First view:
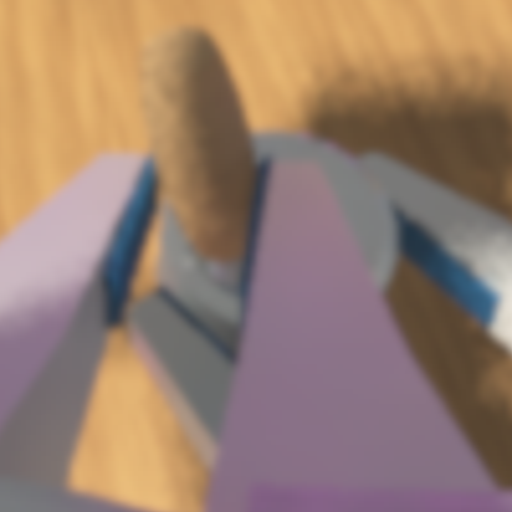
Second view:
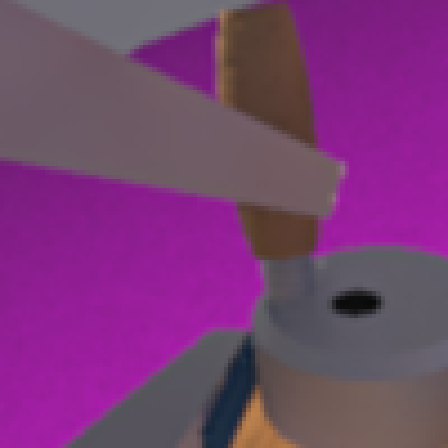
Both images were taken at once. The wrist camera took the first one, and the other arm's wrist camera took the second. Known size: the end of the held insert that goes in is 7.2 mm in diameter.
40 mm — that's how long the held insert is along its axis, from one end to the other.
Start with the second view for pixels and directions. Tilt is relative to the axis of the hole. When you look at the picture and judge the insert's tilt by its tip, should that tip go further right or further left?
The tip should go further left.

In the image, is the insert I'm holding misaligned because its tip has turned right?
Yes

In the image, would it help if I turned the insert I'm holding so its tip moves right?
No

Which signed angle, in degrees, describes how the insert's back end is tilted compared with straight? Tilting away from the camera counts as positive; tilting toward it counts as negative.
+17°

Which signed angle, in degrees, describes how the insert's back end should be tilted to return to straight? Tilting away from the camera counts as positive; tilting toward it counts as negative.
-17°

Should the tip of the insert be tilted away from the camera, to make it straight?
Yes

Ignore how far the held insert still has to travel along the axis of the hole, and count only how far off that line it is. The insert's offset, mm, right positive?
-9.0 mm
